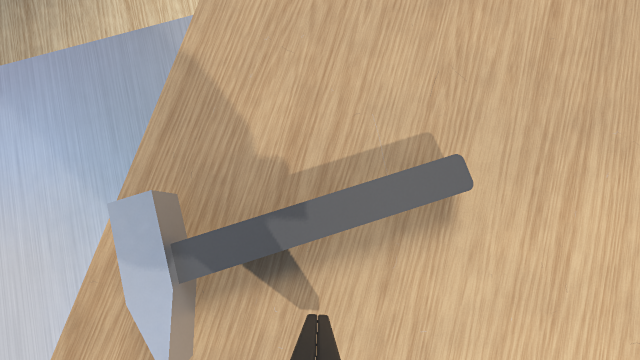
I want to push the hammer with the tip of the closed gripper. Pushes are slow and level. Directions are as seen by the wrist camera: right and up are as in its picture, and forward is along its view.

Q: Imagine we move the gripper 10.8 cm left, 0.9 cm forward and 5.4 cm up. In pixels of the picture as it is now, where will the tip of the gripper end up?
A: (134, 220)

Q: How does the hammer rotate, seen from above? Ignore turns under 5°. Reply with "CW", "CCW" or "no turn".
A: CCW
